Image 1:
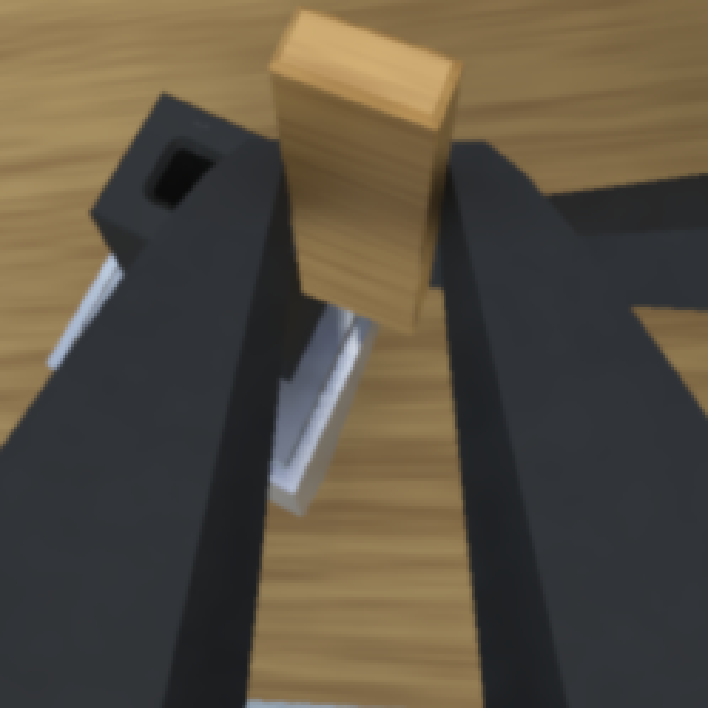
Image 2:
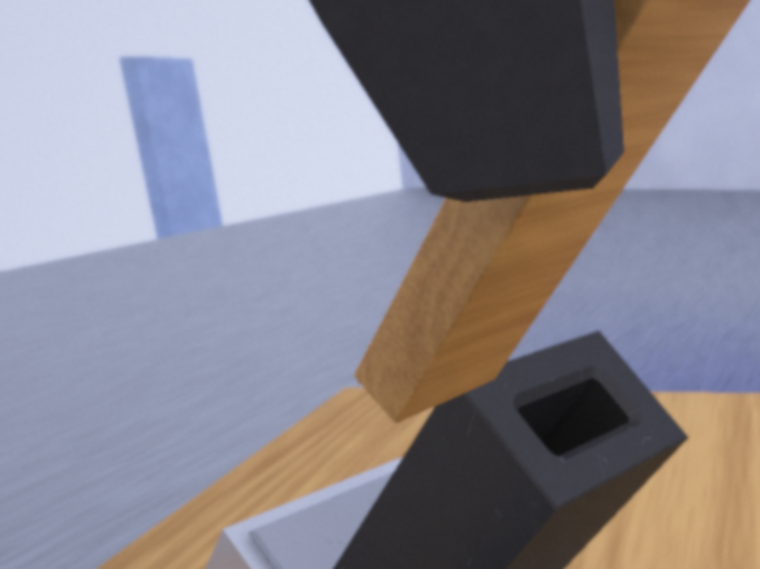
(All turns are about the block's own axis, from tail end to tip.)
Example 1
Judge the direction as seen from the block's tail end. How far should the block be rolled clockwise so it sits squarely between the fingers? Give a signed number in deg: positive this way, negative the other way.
-21
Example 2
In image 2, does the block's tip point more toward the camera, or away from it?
Away
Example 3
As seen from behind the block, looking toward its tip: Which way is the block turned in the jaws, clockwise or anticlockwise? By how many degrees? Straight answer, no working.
Clockwise, 21°
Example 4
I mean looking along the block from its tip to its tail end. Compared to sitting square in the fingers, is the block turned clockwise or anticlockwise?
Anticlockwise
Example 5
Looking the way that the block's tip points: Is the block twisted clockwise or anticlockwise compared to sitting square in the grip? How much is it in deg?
Clockwise, 21°
